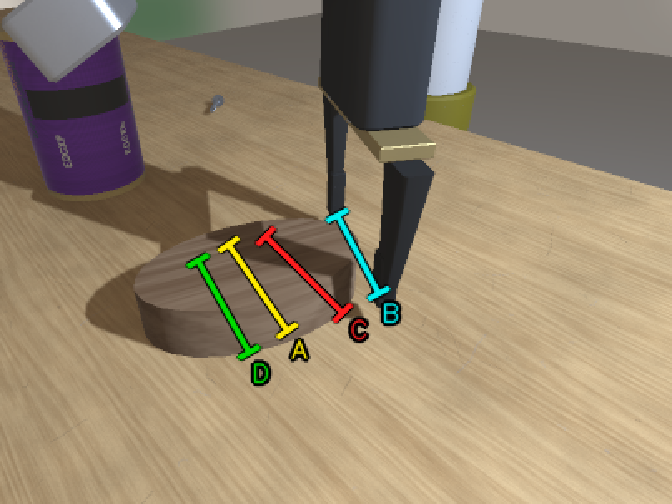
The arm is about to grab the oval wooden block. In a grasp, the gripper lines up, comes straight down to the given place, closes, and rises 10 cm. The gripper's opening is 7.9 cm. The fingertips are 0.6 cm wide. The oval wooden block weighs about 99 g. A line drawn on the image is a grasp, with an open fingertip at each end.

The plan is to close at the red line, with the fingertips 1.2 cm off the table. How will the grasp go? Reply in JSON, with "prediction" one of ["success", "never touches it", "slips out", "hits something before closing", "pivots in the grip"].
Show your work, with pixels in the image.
Open fingertips: [265, 236] and [342, 312]
Way in: clear.
The fingers overlap it by 1.6 cm from their tips.
Width at the pads: 6.1 cm
Once gripped, the pads press on it about 15° from head-on.
Weight: about 99 g
Center of mass: [253, 281], 2.6 cm horizontally from the middle of where it's gripped
The pads can hold that.
Answer: {"prediction": "success"}
